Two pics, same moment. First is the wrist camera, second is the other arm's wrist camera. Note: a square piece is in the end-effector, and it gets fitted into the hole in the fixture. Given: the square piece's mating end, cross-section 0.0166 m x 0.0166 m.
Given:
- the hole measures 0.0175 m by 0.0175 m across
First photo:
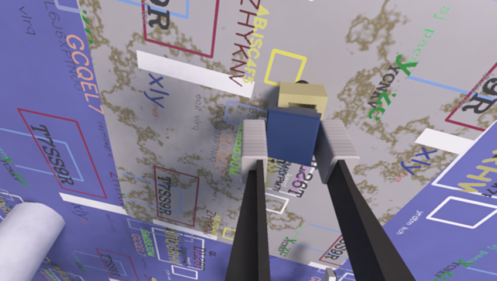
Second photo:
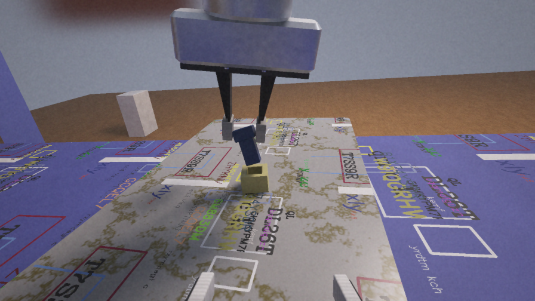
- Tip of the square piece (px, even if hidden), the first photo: (301, 120)
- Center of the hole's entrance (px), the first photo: (299, 116)
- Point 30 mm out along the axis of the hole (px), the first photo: (302, 141)
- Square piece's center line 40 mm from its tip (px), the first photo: (289, 137)
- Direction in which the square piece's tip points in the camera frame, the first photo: [0.36, -0.27, 0.89]
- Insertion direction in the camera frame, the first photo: [0.15, -0.56, 0.82]
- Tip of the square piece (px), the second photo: (254, 163)
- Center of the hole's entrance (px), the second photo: (254, 170)
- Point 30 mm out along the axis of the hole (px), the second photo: (251, 146)
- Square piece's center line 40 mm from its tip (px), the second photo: (243, 130)
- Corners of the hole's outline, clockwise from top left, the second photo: (247, 167), (261, 166), (261, 173), (246, 174)
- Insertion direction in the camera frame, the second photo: [0.07, 0.91, 0.41]
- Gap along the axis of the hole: 8 mm
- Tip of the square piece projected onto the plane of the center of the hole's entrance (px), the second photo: (254, 169)
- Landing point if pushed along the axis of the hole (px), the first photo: (301, 114)
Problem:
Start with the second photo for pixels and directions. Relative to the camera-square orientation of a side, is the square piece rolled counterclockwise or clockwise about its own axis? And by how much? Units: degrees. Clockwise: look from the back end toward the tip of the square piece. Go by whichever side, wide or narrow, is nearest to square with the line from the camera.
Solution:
Hard to tell from this view: probably between 27 deg clockwise and 6 deg counterclockwise. I'd look again from closer, or from another side.
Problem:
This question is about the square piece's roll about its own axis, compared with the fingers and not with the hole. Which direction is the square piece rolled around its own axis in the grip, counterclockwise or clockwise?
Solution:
Clockwise
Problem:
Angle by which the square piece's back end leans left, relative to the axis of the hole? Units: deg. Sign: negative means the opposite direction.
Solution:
11
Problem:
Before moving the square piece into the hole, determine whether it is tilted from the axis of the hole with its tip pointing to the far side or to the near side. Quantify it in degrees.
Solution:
Near side, 18 deg
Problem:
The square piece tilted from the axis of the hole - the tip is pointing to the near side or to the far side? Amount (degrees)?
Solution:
Near side, 18 deg
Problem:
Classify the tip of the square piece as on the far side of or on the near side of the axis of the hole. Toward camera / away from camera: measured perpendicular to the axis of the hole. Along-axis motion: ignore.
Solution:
Far side
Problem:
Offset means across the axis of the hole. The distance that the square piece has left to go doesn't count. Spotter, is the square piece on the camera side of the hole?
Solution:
No
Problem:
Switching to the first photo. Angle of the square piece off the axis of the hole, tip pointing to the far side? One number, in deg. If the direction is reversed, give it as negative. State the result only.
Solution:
19
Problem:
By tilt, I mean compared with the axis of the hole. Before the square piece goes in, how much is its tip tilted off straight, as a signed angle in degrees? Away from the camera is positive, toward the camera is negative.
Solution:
+19°
